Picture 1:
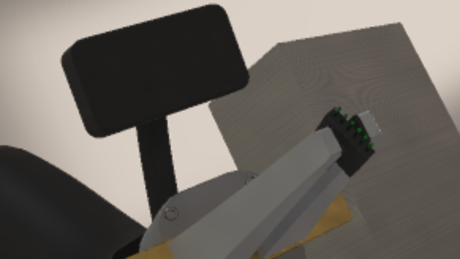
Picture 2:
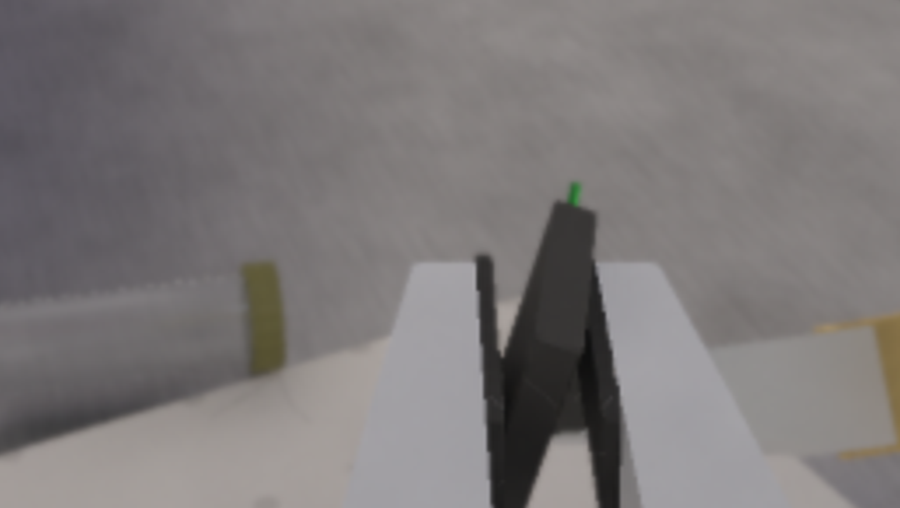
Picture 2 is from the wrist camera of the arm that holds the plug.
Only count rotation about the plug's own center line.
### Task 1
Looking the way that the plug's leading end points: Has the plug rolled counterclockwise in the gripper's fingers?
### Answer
no
